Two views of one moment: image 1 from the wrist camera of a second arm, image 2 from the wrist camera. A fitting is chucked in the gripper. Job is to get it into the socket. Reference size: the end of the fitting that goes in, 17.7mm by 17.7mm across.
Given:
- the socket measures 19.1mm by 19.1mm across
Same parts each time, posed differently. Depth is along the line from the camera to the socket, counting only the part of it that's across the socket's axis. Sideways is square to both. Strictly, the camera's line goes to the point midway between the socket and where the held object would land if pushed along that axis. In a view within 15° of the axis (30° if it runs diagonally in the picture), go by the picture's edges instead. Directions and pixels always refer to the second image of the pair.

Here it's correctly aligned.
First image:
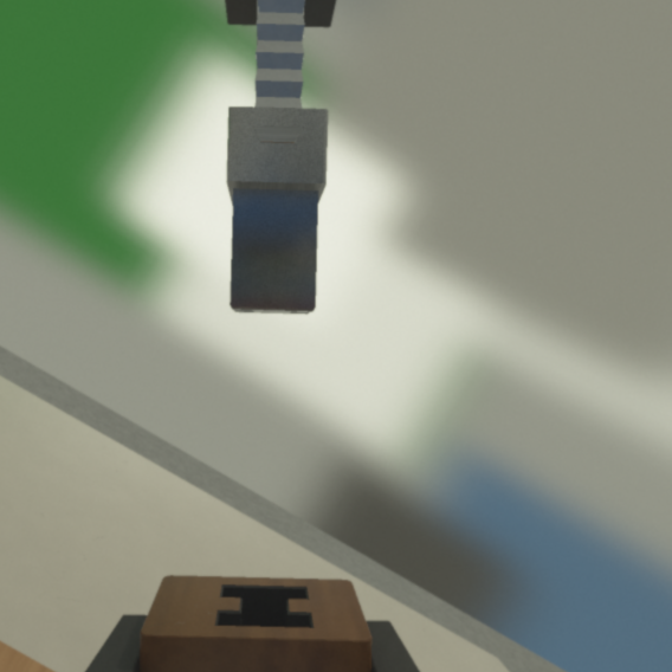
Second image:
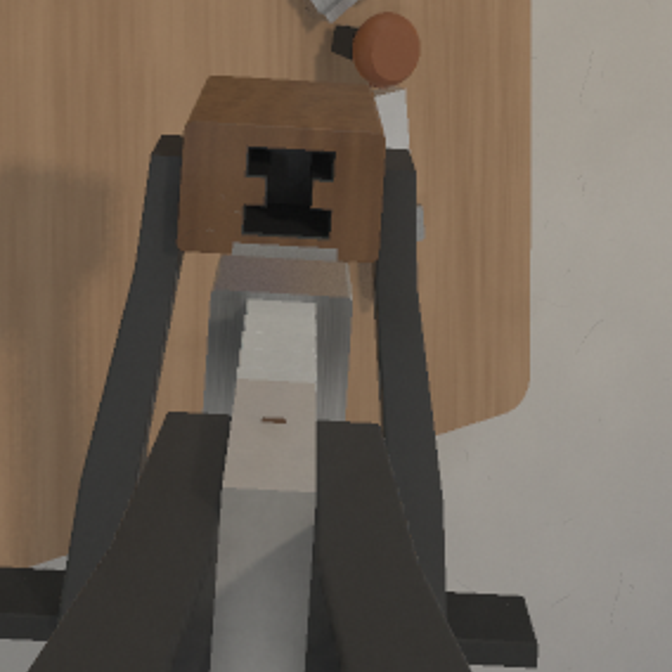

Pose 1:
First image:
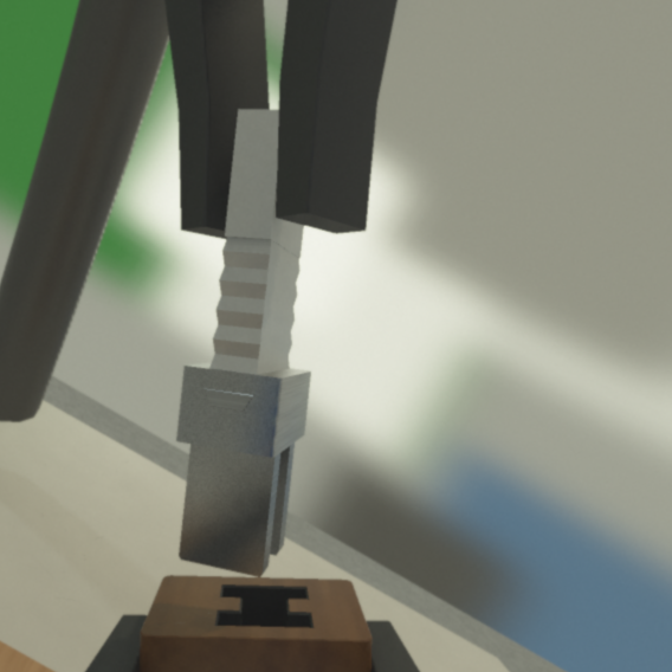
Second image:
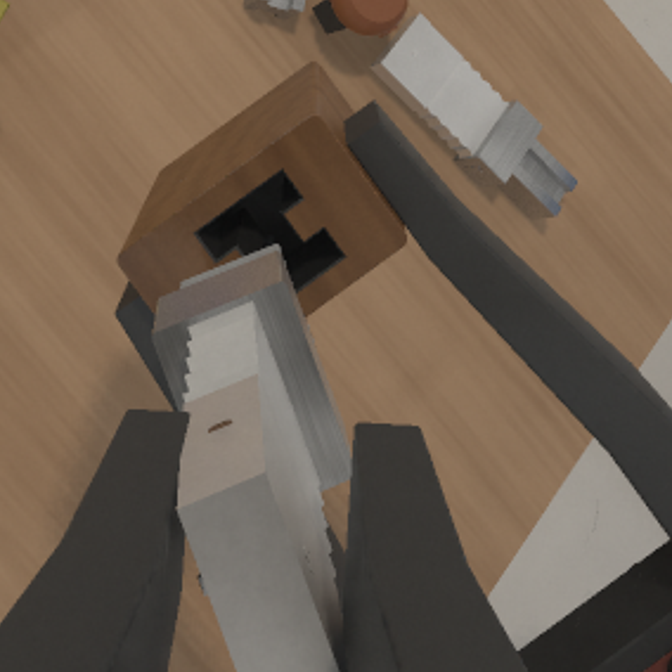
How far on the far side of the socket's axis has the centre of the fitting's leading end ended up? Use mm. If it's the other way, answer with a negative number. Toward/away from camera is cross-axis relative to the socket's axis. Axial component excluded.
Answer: 7.5
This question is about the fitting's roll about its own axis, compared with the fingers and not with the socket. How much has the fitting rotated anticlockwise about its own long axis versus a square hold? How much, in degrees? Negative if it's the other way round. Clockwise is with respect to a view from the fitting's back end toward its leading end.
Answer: 24
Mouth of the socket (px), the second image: (269, 245)
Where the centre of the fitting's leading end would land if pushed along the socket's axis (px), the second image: (251, 284)

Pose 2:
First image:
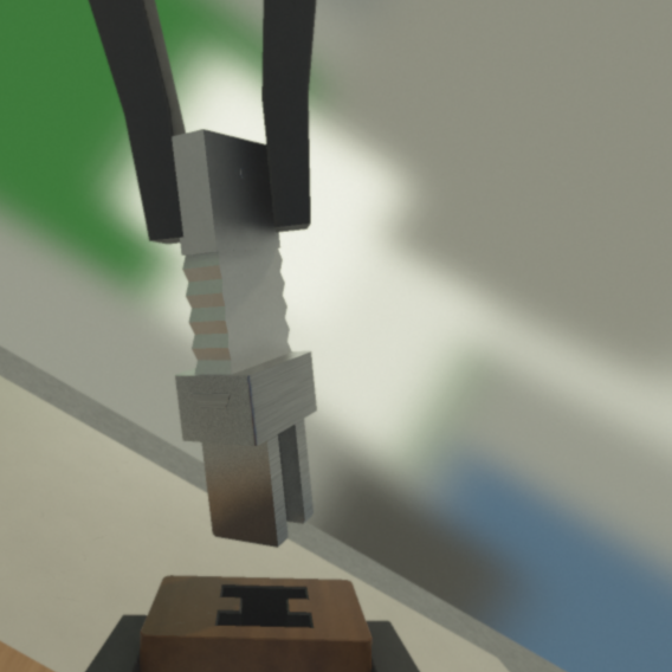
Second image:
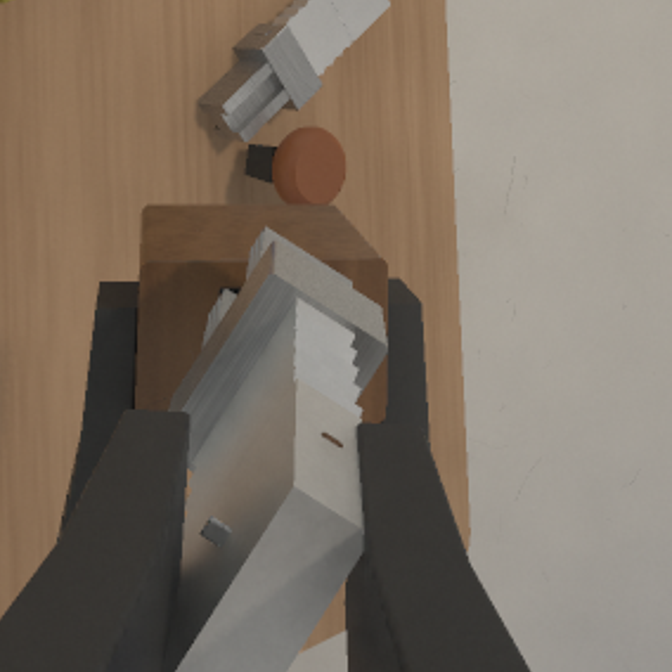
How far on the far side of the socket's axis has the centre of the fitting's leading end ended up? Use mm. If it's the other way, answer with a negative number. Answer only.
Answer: -10.8
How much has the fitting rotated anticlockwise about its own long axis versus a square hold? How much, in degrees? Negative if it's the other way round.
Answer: -29
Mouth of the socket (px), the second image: (272, 343)
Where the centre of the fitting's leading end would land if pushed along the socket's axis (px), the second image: (272, 277)

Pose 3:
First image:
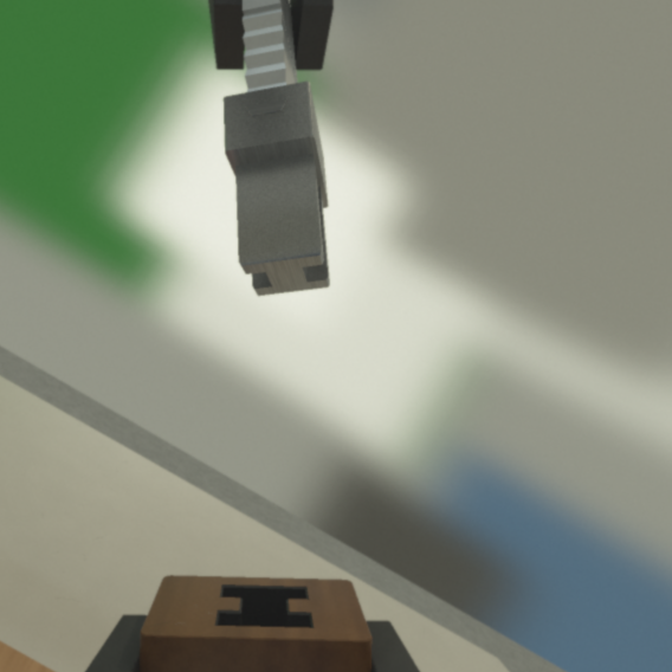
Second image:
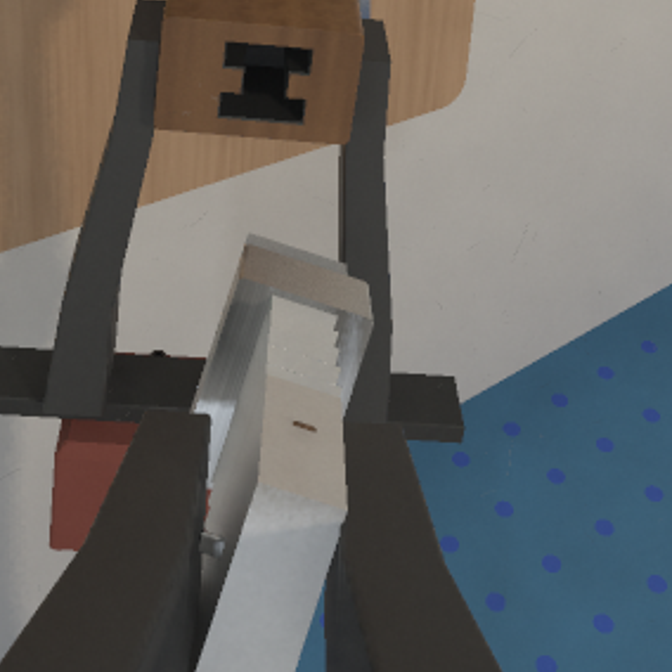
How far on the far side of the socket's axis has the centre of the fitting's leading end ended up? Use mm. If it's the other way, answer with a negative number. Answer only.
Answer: -0.7
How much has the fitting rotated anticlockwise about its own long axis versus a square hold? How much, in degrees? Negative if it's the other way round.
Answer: -14
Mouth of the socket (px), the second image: (264, 83)
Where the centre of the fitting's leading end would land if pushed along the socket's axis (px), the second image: (278, 81)

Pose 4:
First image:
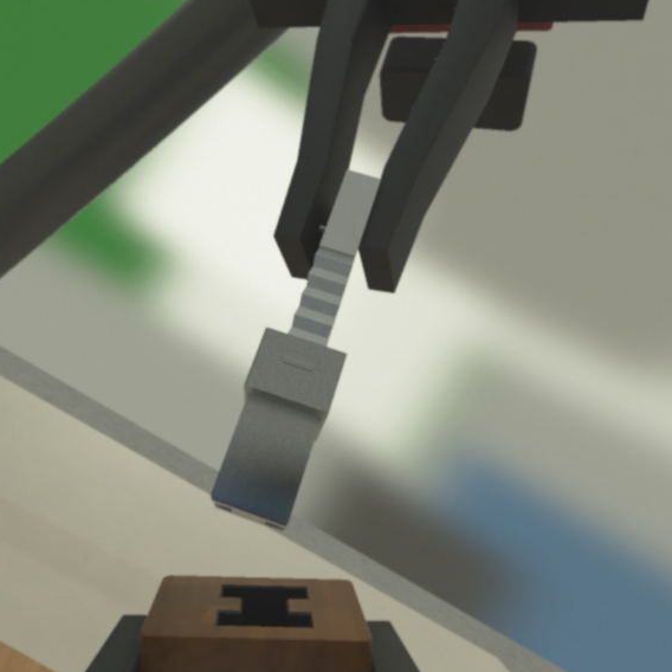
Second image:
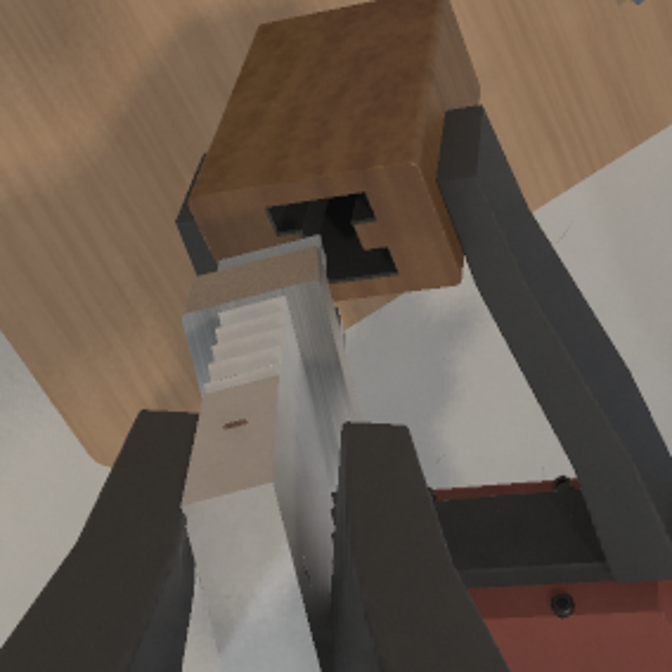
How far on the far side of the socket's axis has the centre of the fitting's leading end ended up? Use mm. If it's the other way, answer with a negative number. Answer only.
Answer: -2.2
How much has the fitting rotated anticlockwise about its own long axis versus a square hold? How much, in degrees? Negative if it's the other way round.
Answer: 18
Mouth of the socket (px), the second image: (331, 241)
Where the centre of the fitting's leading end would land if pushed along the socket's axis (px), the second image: (302, 224)

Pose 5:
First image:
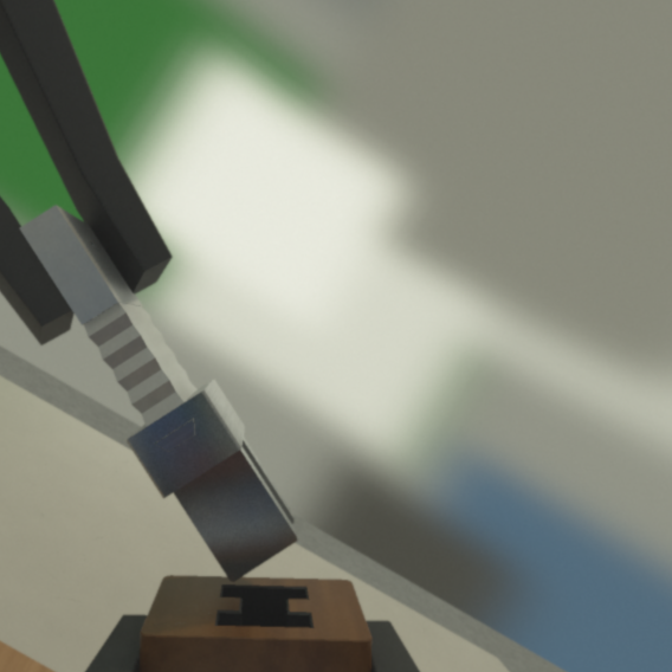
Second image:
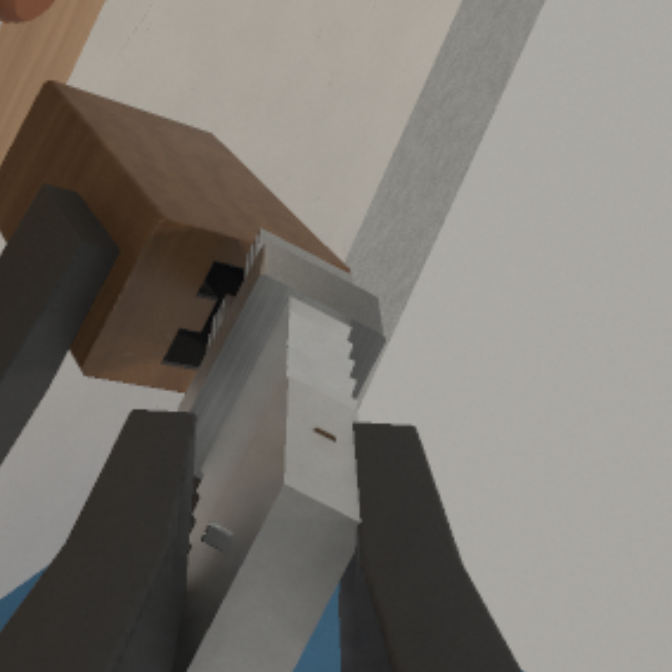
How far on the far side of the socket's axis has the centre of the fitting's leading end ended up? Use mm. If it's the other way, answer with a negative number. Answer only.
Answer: -4.7
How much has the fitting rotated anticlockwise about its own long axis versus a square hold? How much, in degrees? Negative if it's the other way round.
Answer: -24
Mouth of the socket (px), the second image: (231, 321)
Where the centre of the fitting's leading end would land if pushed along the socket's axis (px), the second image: (259, 269)
